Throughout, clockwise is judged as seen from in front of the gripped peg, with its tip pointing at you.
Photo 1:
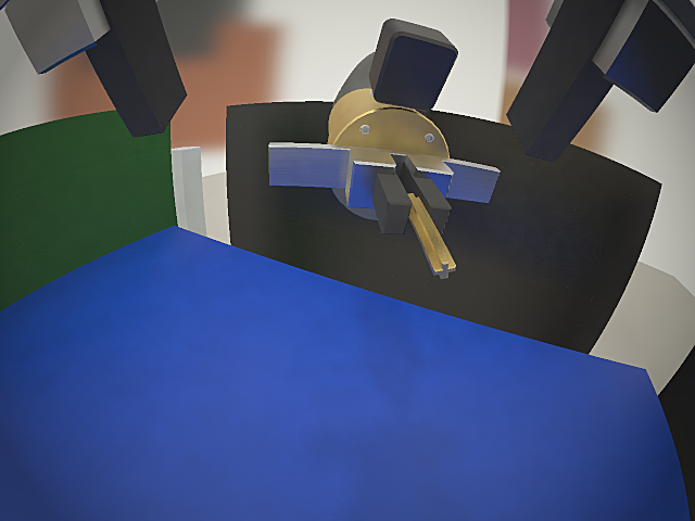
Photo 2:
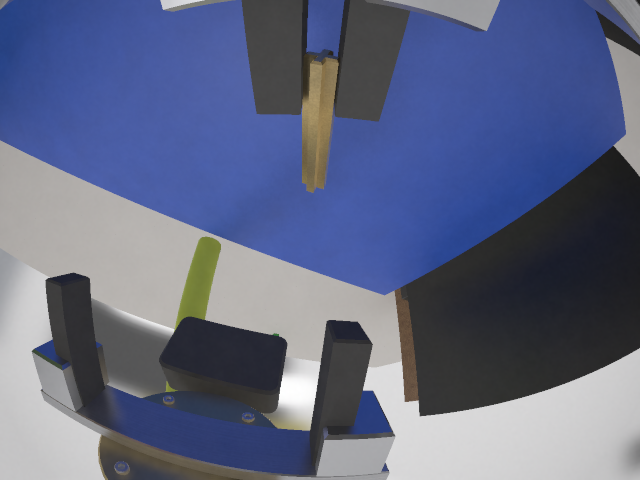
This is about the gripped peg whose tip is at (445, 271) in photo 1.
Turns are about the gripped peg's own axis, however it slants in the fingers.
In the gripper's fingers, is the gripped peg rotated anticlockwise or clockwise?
Anticlockwise
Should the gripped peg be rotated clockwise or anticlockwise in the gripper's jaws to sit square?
Clockwise
